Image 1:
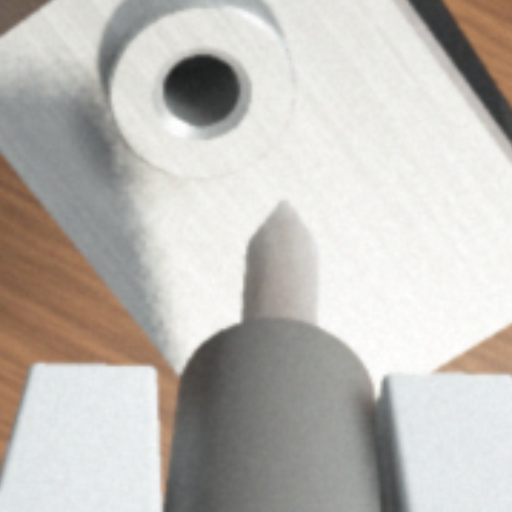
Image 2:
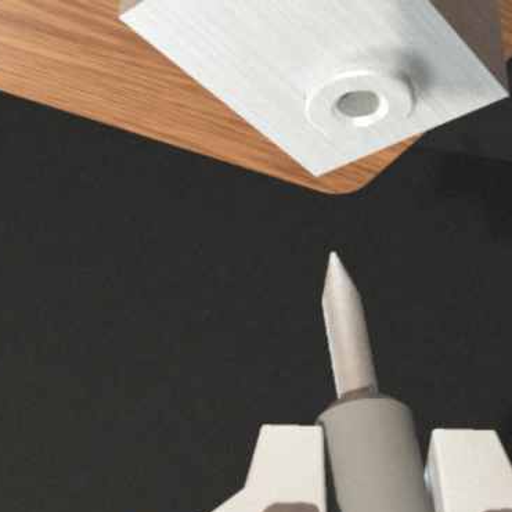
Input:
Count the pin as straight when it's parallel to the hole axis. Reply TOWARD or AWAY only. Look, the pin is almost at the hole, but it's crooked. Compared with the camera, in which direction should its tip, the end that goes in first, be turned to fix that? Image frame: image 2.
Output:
TOWARD
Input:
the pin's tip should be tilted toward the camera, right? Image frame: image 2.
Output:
yes
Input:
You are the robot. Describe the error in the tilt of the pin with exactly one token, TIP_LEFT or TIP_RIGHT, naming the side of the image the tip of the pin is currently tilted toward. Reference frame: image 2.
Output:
TIP_LEFT
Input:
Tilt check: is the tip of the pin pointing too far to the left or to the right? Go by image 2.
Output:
left
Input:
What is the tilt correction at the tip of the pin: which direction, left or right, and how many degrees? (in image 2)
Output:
Right, 7°
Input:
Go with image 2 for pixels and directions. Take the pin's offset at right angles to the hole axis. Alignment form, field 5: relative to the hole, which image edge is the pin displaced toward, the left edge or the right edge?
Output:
Left edge
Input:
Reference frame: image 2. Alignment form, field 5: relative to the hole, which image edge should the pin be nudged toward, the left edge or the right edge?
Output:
Right edge
